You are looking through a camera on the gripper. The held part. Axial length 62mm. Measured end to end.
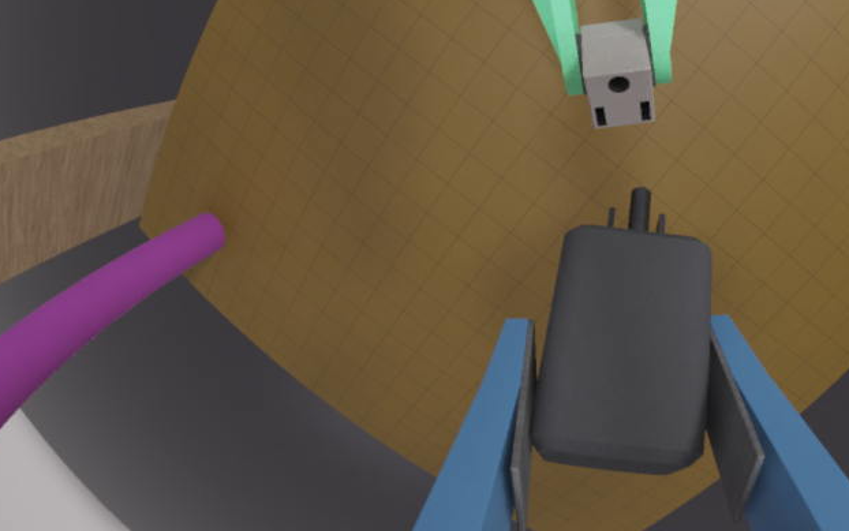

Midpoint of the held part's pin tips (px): [638, 205]
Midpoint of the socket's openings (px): [621, 100]
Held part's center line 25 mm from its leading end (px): [629, 297]
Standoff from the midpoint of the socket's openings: 29.6 mm
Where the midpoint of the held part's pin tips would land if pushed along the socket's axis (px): [628, 120]

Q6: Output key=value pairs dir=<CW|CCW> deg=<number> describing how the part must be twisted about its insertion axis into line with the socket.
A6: dir=CCW deg=10

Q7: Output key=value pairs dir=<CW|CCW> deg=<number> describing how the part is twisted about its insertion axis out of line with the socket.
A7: dir=CW deg=10

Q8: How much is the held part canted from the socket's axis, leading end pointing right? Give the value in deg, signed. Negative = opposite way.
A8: 9

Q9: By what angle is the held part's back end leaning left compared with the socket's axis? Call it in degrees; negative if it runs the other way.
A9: 9

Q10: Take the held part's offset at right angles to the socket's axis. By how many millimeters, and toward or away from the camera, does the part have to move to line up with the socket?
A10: 8.1 mm toward the camera.

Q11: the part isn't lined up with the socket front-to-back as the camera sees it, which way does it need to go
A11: forward, toward the camera
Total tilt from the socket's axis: 9 deg
